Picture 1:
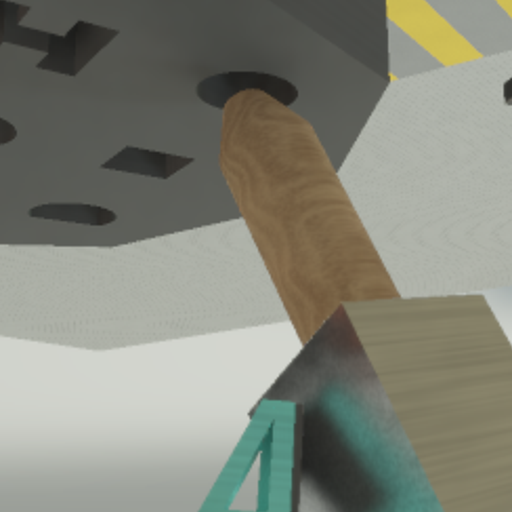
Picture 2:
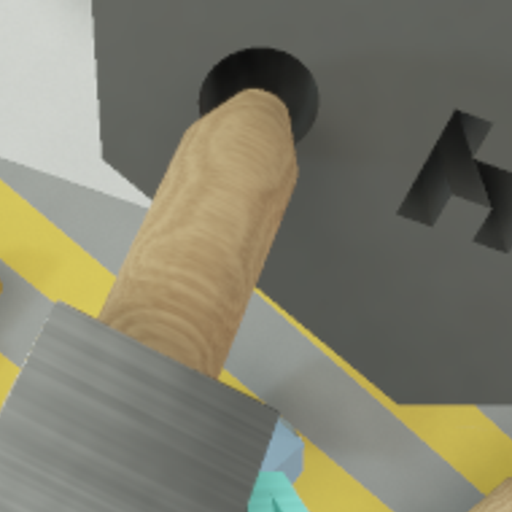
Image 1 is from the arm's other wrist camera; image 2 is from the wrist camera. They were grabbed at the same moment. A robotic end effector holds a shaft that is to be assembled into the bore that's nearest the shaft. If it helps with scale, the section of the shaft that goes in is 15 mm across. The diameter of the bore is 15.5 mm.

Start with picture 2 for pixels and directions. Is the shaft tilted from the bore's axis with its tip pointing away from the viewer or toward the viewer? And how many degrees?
toward, 19 deg

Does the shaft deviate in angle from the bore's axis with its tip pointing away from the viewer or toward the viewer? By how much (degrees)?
toward, 19 deg

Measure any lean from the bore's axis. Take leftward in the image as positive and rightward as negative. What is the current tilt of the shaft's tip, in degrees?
-19°

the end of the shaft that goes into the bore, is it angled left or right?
right
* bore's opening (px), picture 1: (247, 92)
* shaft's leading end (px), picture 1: (246, 105)
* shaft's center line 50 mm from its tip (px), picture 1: (380, 379)
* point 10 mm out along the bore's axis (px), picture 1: (247, 153)
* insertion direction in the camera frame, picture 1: [-0.06, -0.96, 0.25]
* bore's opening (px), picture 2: (258, 103)
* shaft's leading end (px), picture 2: (260, 110)
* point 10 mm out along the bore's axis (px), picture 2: (260, 138)
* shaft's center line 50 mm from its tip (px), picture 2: (118, 437)
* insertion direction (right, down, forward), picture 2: [0.07, -0.55, 0.83]
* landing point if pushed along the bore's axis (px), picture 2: (260, 103)
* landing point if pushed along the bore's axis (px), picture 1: (246, 92)
